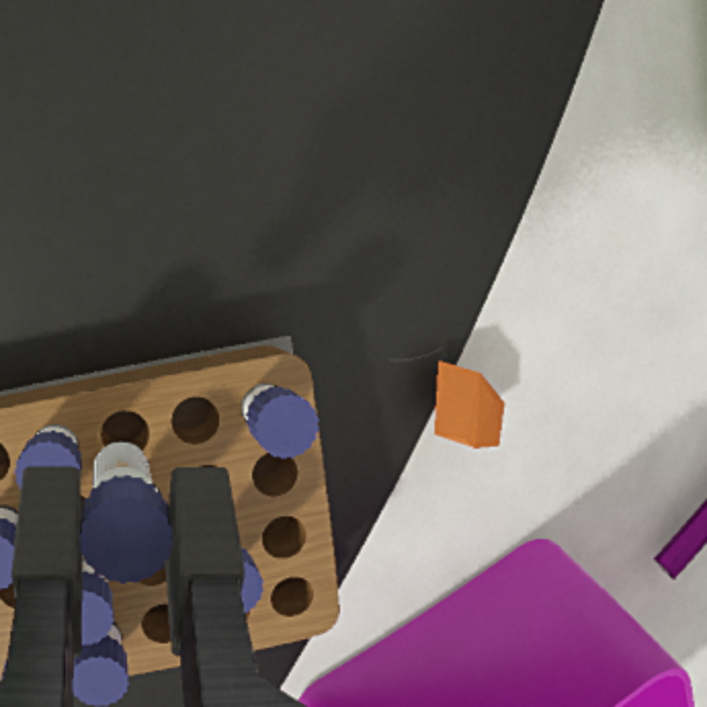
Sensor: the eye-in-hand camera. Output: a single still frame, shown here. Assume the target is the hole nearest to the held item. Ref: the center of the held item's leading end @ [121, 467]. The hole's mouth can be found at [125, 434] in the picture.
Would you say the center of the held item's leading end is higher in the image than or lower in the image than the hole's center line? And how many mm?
0 mm
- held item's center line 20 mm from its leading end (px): [123, 496]
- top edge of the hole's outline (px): [125, 410]
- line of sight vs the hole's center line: 13°
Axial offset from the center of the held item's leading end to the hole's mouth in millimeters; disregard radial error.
Can't tell exactly from nearly end-on: probably 27 to 47 mm. A look from the side would settle it.
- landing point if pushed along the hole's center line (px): [118, 436]
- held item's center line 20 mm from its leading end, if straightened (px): [123, 496]
